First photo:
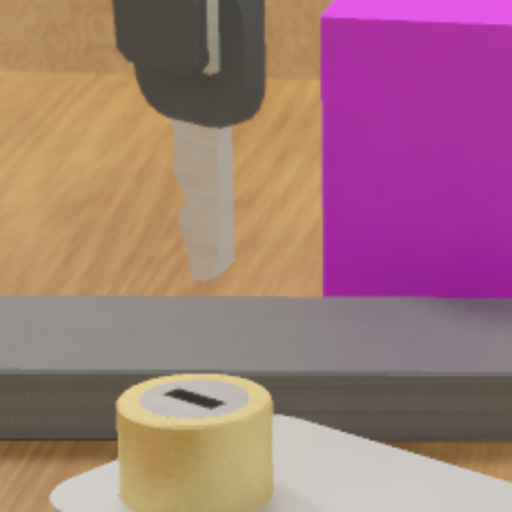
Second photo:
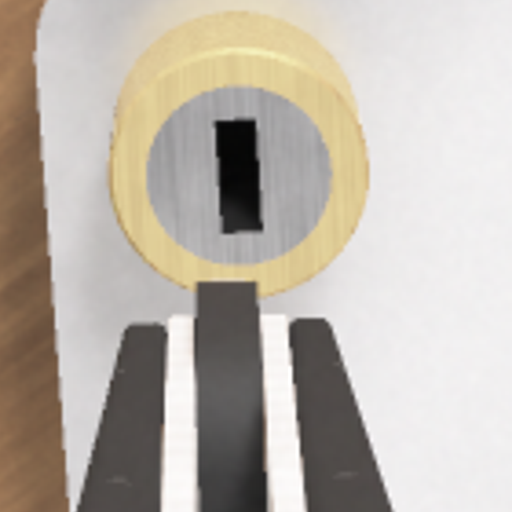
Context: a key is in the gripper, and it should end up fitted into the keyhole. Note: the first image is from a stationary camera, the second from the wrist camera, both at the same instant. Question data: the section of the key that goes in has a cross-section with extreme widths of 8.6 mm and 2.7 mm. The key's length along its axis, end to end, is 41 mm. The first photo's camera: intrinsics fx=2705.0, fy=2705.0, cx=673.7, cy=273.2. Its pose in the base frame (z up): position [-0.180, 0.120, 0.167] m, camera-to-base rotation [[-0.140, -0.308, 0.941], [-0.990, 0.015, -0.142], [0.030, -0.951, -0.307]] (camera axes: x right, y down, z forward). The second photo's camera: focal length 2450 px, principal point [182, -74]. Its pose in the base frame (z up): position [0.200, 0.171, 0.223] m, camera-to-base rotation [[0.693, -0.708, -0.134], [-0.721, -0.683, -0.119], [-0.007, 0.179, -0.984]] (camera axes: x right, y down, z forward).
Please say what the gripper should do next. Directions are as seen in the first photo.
Shift the key 1.6 mm left and 3.5 mm farther from the camera. Then push it straight in.
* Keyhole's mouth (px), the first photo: [194, 399]
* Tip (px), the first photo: [203, 277]
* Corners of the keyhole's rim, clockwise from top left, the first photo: [161, 394], [178, 388], [228, 403], [211, 410]
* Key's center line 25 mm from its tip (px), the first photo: [199, 90]
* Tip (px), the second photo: [226, 297]
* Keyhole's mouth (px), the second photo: [238, 176]
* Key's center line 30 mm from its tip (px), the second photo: [231, 464]
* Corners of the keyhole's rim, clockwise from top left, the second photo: [214, 120], [256, 118], [263, 231], [221, 233]
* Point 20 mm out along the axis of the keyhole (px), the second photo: [243, 255]
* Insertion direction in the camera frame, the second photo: [0.01, -0.18, 0.98]
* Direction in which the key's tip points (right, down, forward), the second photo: [0.01, -0.18, 0.98]
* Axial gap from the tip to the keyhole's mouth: 18.2 mm
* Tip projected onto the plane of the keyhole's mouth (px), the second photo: [224, 221]
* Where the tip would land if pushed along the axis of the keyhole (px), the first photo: [207, 407]
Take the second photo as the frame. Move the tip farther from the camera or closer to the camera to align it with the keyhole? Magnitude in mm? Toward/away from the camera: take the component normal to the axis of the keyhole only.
Closer, 3.6 mm
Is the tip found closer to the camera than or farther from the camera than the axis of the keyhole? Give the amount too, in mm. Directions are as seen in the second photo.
Farther, 3.6 mm
